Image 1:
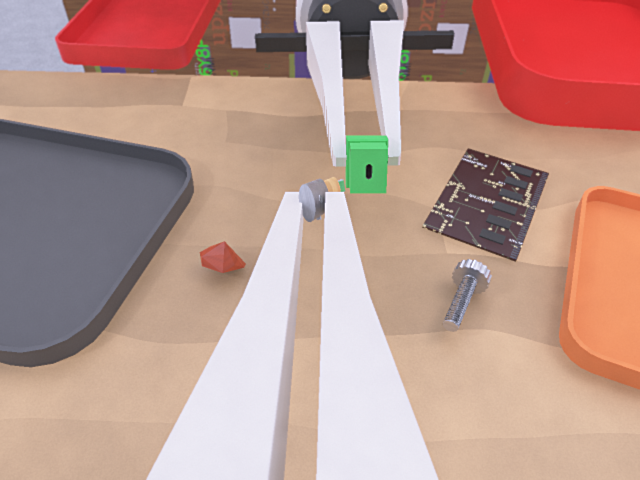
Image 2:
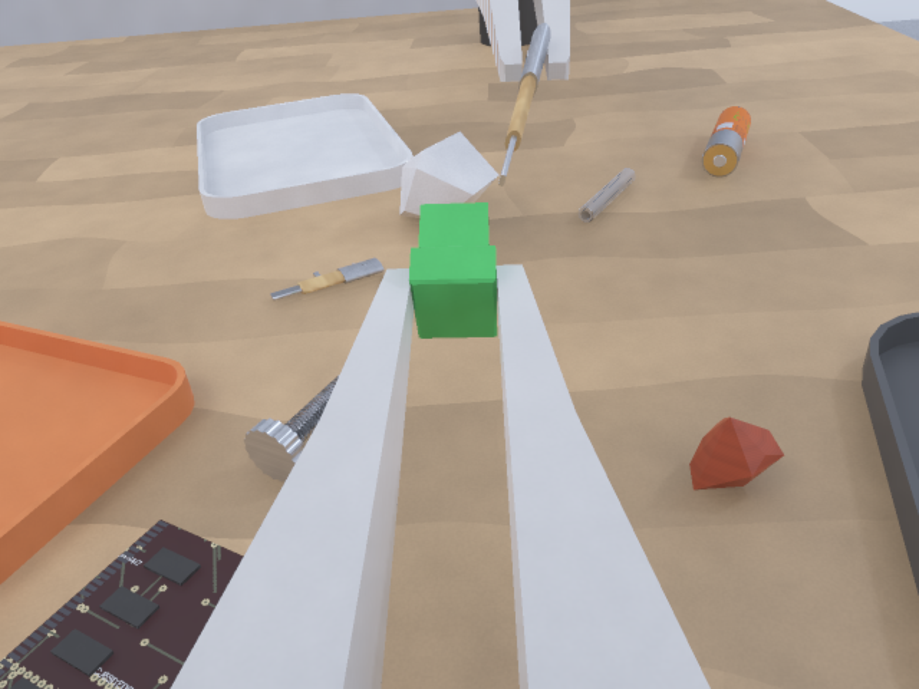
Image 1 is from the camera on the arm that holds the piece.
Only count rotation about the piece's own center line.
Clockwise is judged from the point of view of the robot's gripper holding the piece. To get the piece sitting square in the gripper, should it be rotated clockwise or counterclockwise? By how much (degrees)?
10 degrees clockwise

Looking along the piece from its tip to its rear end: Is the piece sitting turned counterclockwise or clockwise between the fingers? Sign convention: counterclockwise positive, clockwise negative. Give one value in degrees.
-10

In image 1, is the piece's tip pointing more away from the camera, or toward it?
away
